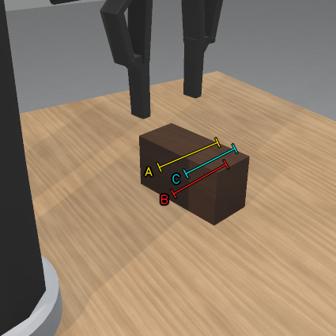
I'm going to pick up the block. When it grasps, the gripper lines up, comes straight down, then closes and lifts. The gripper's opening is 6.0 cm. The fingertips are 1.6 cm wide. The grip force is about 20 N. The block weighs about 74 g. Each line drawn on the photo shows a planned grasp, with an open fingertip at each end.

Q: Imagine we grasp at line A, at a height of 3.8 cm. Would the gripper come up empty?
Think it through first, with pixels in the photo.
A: Open fingertips: (159, 167) and (217, 142)
Way in: clear.
The fingers overlap it by 0.6 cm from their tips.
Width at the pads: 3.4 cm
Once gripped, the pads press on it head-on.
Weight: about 74 g
Center of mass: (191, 170), 0.2 cm horizontally from the middle of where it's gripped
The pads can hold that.
Answer: No.
